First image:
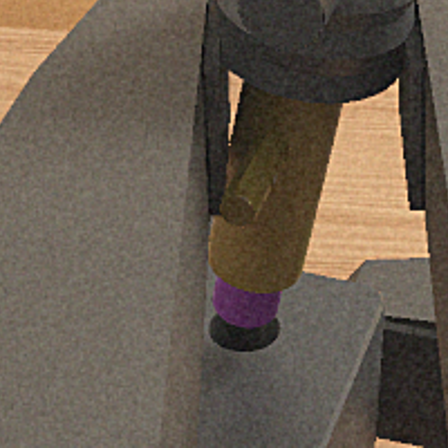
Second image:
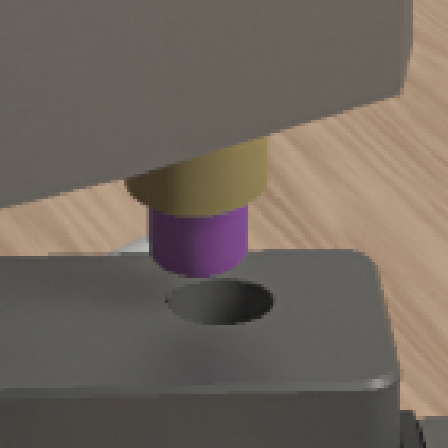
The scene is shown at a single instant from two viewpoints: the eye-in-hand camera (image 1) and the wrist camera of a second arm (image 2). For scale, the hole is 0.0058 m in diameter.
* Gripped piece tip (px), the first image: (244, 305)
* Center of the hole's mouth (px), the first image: (243, 327)
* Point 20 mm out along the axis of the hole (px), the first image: (250, 118)
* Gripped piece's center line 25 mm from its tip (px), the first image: (302, 50)
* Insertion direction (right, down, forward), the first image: [-0.04, 0.91, 0.40]
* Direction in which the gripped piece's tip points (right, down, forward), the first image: [-0.19, 0.87, 0.45]
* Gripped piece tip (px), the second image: (198, 250)
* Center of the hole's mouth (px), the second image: (220, 300)
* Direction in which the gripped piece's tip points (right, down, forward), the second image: [0.03, 0.85, 0.52]
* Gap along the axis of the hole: 3.2 mm
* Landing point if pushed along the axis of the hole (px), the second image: (199, 304)
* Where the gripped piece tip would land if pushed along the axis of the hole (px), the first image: (243, 337)
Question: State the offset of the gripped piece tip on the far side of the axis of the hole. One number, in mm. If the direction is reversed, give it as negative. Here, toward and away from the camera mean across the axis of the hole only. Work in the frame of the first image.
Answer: -1.2
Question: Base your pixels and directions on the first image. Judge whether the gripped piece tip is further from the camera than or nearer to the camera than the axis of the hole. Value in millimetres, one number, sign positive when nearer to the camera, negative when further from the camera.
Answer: 1.2
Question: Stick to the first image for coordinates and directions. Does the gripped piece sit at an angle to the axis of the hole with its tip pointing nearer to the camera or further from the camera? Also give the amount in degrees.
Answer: Further, 4°
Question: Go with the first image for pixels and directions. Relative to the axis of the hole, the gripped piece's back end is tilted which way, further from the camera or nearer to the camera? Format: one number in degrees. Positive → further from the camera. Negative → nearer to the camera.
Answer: -4
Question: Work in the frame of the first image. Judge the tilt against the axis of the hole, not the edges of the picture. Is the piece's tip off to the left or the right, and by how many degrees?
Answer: The left, 9°
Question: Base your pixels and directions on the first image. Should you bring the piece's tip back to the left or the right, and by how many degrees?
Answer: The right, 9°
